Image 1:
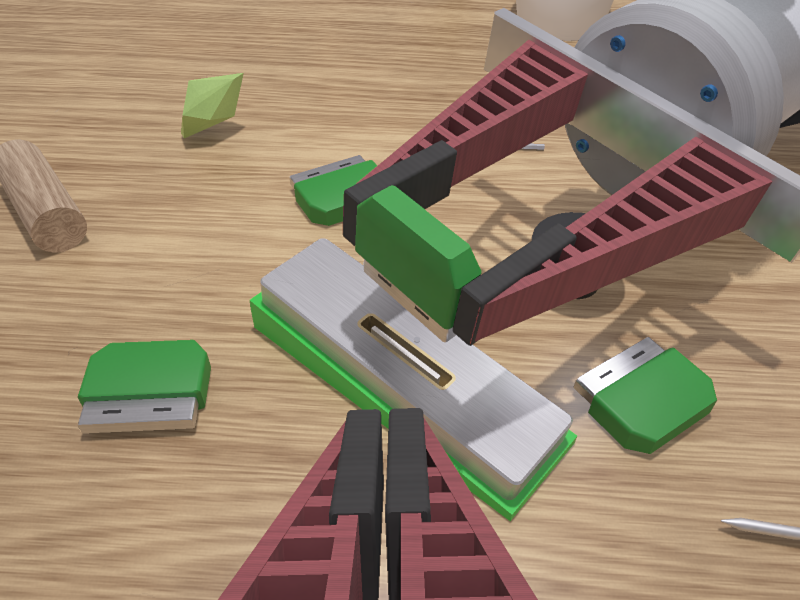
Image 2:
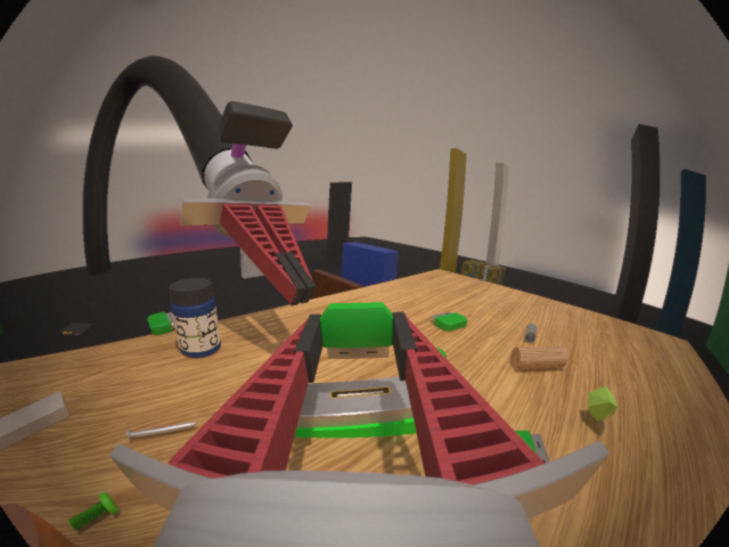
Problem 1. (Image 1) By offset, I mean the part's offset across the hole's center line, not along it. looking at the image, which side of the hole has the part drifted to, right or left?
left
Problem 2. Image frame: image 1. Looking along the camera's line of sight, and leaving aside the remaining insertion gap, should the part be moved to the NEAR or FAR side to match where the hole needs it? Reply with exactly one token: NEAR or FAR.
FAR
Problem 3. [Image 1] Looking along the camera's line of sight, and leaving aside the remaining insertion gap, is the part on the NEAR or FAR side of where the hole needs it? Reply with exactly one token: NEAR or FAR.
NEAR
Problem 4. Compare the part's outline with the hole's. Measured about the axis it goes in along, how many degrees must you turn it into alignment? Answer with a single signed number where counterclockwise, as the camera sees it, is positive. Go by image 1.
+6 degrees
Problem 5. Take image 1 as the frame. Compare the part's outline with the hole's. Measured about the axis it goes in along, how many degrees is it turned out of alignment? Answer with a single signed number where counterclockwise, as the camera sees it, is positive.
-6 degrees
